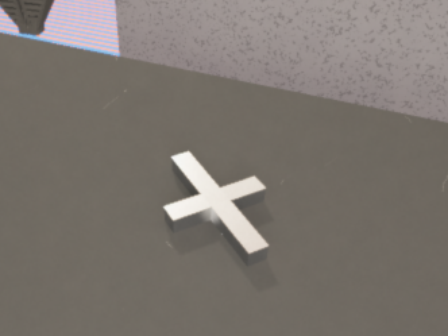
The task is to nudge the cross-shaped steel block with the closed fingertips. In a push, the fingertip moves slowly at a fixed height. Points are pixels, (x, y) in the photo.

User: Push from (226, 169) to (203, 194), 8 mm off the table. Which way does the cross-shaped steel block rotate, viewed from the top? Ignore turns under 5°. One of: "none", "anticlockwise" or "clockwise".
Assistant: anticlockwise
